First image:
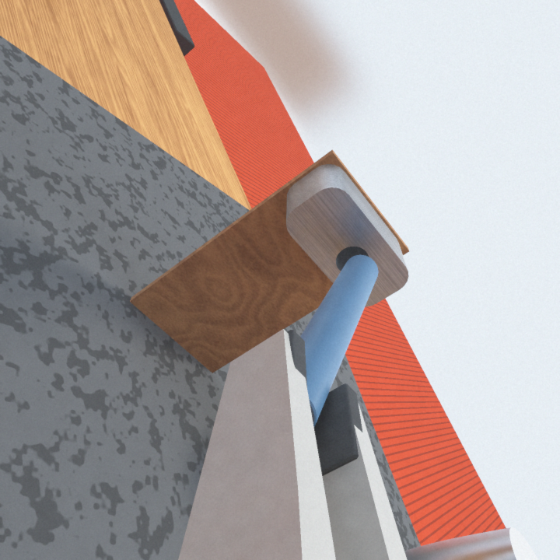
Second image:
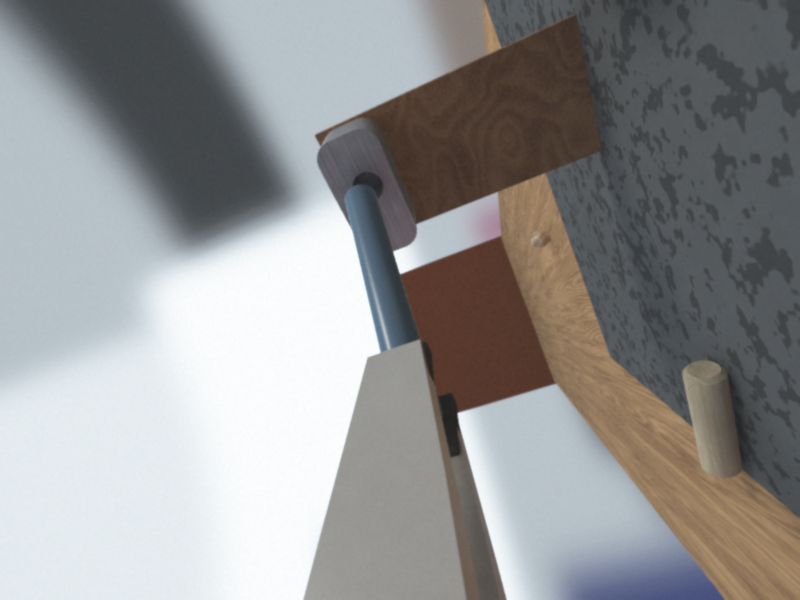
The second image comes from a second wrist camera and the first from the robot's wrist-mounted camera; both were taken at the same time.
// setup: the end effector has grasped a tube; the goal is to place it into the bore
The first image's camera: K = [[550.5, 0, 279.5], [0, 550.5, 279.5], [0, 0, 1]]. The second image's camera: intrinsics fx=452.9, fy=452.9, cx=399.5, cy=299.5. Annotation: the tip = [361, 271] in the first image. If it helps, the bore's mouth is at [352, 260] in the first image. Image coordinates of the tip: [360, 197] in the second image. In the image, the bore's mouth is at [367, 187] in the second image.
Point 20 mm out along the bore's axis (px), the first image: [356, 285]
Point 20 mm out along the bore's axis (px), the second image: [365, 201]
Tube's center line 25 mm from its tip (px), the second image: [369, 232]
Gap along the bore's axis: 11.7 mm
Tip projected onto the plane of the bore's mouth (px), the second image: [362, 189]
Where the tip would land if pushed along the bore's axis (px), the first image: [358, 257]

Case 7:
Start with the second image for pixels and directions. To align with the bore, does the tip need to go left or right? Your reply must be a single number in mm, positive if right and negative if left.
2.6

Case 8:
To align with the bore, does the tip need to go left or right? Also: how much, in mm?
Right, 2.6 mm

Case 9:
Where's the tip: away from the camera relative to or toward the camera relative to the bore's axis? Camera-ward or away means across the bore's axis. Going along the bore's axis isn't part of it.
Away

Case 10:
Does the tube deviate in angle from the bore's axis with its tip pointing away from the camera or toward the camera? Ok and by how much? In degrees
Toward, 14°

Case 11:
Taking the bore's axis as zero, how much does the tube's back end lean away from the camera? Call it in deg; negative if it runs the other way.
14

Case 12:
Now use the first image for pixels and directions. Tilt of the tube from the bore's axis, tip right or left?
Right

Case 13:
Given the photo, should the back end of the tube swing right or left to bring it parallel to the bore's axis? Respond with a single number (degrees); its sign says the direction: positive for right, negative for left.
13

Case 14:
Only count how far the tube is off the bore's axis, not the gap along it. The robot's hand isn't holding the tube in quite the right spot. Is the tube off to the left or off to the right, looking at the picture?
It's off to the right.

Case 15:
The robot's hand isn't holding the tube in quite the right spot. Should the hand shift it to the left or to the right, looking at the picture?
It should shift it to the left.

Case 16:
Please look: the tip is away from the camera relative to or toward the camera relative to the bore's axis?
Toward

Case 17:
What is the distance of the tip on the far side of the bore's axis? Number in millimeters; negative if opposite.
-1.2
